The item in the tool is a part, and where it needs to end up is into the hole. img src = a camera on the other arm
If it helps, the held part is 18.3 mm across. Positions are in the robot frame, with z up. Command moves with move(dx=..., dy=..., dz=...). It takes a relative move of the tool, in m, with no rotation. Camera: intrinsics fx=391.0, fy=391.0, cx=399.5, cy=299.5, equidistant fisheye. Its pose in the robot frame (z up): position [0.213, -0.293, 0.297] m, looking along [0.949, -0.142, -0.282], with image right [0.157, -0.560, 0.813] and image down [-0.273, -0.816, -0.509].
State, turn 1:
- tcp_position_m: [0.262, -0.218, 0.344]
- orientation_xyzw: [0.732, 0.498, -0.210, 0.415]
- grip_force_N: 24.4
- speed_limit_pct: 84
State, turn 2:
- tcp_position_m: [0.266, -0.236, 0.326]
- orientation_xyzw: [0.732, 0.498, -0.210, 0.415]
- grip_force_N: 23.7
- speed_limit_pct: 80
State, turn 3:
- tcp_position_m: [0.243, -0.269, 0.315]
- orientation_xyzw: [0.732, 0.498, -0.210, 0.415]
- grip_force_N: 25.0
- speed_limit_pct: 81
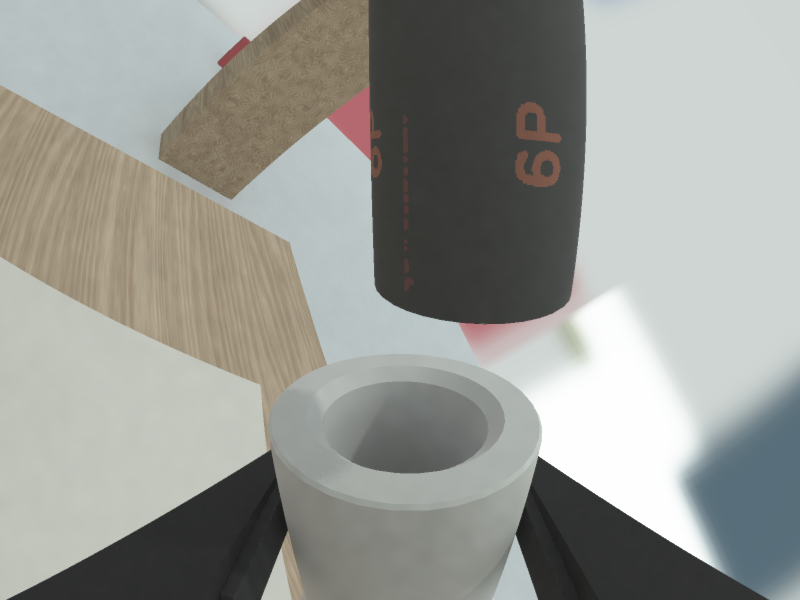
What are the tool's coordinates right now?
[0.243, -0.269, 0.315]
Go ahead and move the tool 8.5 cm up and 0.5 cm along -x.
move(dx=-0.005, dy=0.000, dz=0.085)
